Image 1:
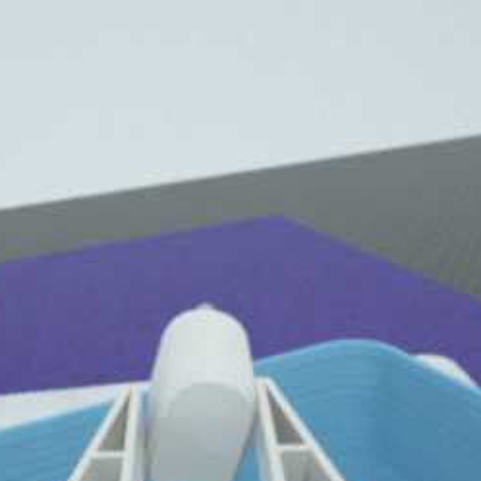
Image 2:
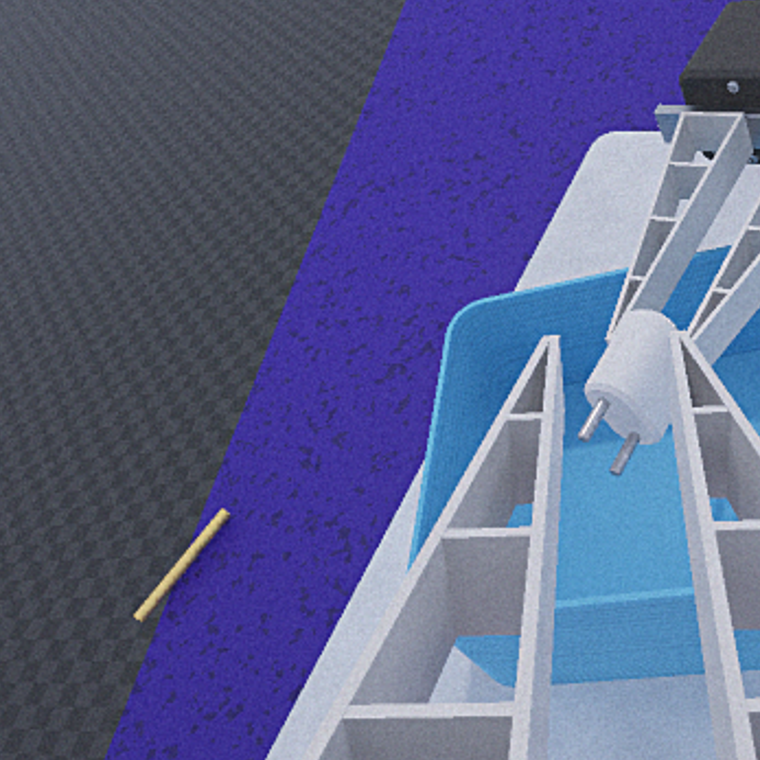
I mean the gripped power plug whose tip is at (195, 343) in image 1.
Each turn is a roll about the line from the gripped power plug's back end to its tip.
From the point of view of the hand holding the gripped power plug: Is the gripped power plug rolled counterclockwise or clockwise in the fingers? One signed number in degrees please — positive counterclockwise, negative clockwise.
-17.2
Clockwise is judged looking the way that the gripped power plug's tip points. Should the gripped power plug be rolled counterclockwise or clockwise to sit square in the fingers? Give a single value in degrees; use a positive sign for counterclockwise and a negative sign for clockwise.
17.2
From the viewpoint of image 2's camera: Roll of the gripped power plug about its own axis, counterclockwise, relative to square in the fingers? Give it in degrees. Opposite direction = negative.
17.2
